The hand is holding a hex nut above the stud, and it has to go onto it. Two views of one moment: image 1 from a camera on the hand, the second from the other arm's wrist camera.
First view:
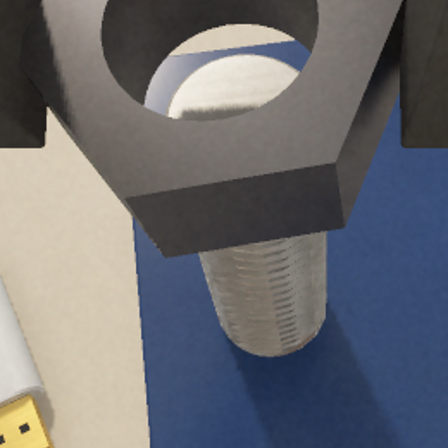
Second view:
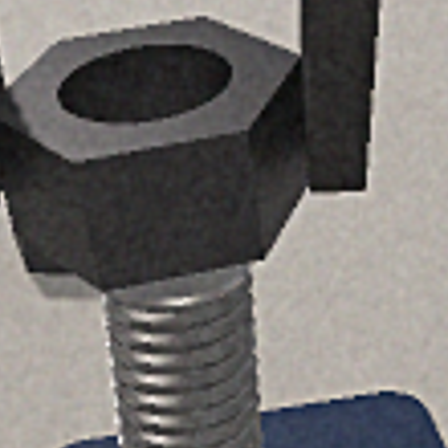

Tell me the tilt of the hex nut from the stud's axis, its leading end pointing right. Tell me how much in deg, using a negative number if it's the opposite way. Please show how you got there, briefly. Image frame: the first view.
Leading end at [236, 105]
20 mm back along its center line: [209, 24]
If it were straight, that would be at [222, 15]
The difference has a component of 13.4 px left
At about 9.03 px/mm, that's 13.4 / 9.03 = 1.5 mm
Its top leans asin(1.5 / 20) = 4° that way, so its leading end points right
Final answer: 4

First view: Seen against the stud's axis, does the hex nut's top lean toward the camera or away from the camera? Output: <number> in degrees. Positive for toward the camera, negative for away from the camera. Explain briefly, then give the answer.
If it were straight, the hex nut would be seen about 30° from end-on
It's seen about 28° from end-on
Its top leans 30 - 28 = 2° toward the camera, so its leading end points away from the camera
Final answer: 2

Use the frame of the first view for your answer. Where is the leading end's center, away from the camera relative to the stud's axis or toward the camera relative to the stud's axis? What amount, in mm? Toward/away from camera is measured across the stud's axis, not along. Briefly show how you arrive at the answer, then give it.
The first view: leading end at [236, 105], stud at [243, 120]
The second view: leading end at [167, 205], stud at [174, 261]
Let g be the gap along the axis, d the offset away from the first view's camera, and s the offset to the right in the first view
s ≈ -0.7 mm
In the first view it looks 2.0 mm out along the axis: 0.49 g + 0.87 d = 2.0
In the second view it looks 8.2 mm out along the axis: 0.86 g + 0.5 d + 0.04 s = 8.2
Solving: g = 12.2 mm, d = -4.6 mm
Final answer: Toward, 4.6 mm
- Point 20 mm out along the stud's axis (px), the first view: [232, 41]
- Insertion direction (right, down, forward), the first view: [0.00, 0.42, 0.91]
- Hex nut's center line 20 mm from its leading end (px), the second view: [145, 84]
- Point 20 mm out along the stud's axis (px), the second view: [163, 144]
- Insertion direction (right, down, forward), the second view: [0.01, 0.88, 0.47]
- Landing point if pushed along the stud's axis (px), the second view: [174, 277]
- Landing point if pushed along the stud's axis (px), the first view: [243, 149]
